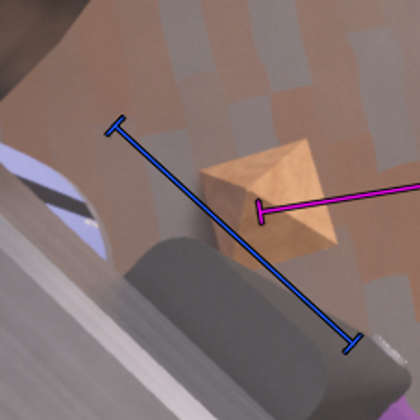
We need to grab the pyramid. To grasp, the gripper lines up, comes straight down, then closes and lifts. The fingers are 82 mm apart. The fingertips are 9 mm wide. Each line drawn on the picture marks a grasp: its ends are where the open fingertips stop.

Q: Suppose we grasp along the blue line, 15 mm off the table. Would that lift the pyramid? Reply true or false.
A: false
